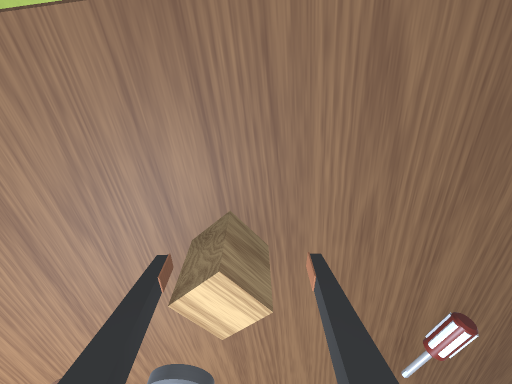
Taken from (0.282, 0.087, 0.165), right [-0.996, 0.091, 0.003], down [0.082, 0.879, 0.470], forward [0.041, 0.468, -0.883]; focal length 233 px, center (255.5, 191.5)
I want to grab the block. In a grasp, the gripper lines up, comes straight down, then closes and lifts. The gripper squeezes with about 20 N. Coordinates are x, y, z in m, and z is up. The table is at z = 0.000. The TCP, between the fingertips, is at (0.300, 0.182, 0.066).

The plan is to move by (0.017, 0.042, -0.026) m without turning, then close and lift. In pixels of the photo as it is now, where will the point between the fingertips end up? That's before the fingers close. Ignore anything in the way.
(226, 277)

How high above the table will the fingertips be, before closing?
0.040 m

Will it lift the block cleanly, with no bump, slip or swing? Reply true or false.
true

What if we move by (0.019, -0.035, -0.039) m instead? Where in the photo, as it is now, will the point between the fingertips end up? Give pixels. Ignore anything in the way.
(206, 177)

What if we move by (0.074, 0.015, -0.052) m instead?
(153, 233)
